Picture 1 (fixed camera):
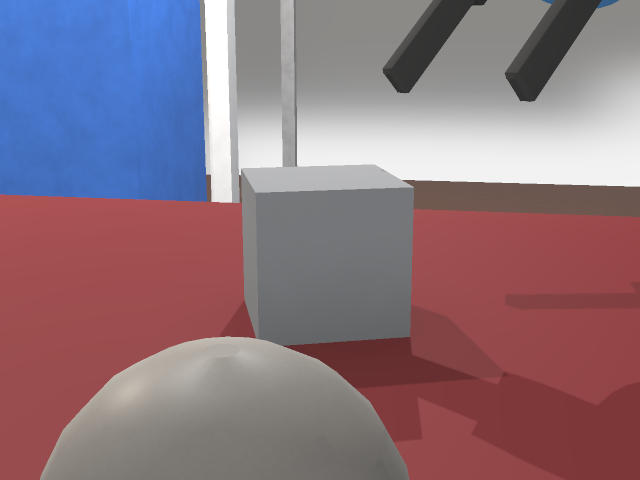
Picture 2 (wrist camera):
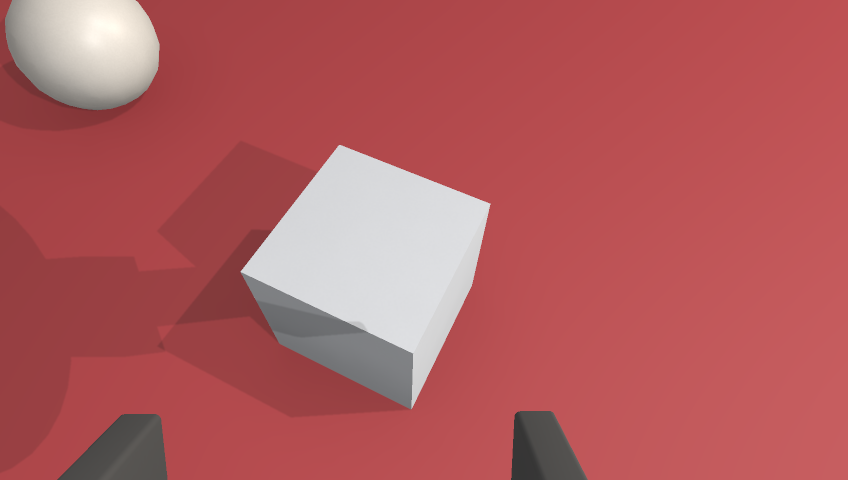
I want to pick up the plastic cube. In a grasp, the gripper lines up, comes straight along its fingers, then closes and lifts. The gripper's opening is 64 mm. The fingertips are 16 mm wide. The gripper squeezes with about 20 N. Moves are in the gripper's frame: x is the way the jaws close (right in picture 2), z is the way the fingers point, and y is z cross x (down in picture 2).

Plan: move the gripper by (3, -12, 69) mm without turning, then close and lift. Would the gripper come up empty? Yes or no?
Yes
